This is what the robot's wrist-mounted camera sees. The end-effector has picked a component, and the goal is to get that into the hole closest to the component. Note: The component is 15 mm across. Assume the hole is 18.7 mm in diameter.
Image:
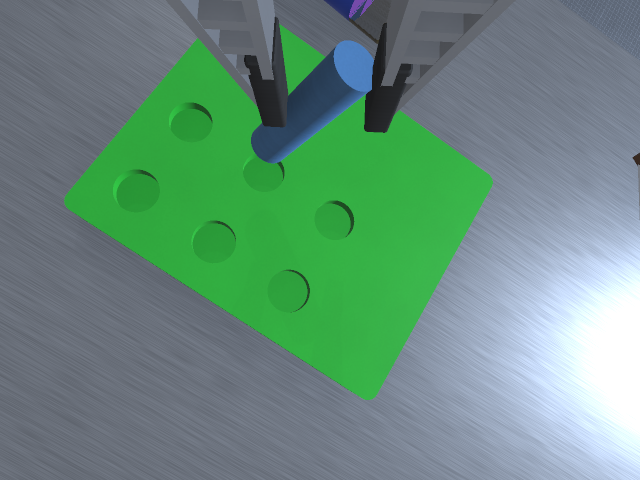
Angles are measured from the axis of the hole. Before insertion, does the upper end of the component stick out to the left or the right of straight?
right

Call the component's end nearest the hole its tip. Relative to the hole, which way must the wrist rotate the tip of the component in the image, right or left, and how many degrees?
Right, 19 degrees

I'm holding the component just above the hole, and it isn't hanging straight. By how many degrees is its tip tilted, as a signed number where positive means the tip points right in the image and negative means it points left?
-19°

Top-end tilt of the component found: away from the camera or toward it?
The top end is tilted 8° away from the camera.
